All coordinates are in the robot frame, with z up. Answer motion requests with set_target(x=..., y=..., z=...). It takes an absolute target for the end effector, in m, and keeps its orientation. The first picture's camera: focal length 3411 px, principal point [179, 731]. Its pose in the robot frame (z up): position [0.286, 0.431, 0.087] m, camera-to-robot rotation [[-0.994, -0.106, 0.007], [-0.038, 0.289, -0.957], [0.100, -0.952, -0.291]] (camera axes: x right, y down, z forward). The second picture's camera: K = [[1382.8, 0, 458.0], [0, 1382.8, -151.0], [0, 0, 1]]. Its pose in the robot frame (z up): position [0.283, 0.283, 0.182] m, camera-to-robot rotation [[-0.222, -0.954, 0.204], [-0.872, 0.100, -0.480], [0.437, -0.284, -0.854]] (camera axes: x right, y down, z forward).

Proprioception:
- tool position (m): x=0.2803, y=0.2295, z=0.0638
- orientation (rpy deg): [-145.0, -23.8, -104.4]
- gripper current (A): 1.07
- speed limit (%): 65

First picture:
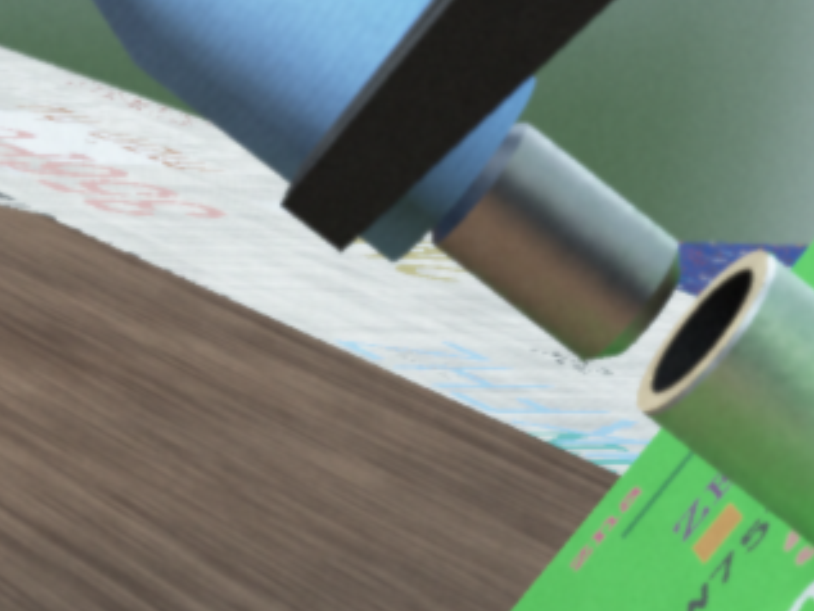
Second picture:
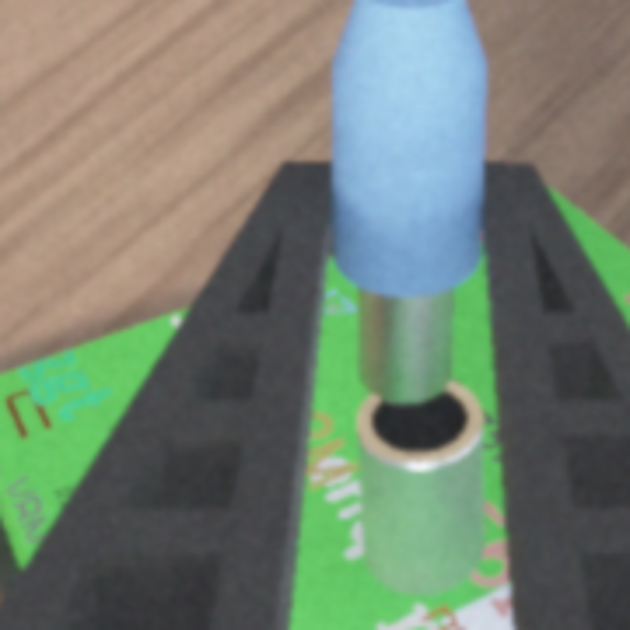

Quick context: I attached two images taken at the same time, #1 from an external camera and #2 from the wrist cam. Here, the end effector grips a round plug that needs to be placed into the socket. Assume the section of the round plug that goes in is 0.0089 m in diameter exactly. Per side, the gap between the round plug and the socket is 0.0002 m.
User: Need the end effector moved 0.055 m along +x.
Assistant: set_target(x=0.3353, y=0.2295, z=0.0638)

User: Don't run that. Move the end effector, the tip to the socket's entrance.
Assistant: set_target(x=0.2767, y=0.2284, z=0.0630)
